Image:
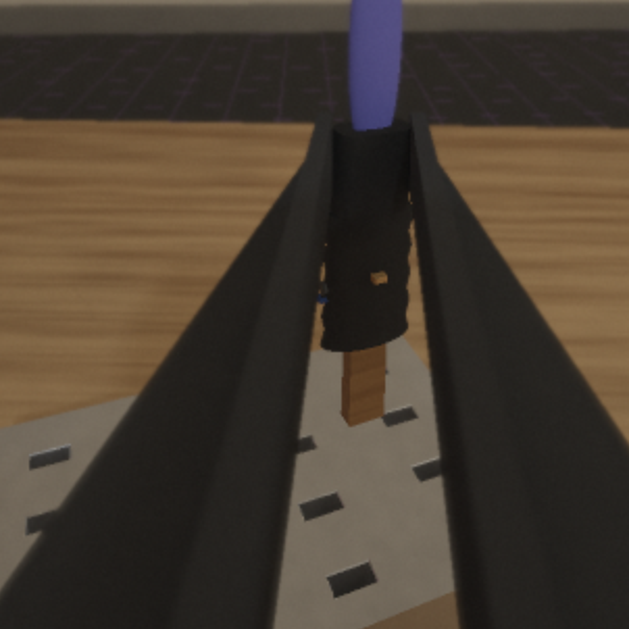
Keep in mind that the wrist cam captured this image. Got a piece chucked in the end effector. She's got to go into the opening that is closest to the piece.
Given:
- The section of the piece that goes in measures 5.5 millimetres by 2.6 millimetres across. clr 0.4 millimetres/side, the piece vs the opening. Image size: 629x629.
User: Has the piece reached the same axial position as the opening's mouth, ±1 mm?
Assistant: no
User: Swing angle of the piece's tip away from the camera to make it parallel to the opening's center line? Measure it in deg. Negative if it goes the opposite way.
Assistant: 0.7
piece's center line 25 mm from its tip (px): x=368, y=247
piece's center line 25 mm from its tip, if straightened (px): x=364, y=248
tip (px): x=362, y=416
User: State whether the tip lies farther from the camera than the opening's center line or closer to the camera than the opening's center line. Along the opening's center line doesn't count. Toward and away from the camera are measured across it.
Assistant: farther
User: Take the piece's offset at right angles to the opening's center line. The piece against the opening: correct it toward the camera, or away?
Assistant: toward the camera
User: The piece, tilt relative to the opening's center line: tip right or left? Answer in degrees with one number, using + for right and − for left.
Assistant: -1.4
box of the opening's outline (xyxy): [327, 560, 377, 597]
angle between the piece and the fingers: 90.7°
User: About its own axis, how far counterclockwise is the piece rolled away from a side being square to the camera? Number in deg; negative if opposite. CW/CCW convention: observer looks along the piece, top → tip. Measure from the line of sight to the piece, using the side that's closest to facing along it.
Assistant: 27.8
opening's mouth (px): x=352, y=578
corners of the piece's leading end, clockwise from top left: x=340, y=416, x=375, y=405, x=383, y=416, x=348, y=428
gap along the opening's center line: 22 mm
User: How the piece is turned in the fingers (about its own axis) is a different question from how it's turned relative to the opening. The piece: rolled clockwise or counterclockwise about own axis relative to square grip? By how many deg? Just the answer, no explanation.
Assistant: 27.3° counterclockwise
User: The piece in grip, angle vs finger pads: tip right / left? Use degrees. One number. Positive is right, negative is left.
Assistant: -1.3
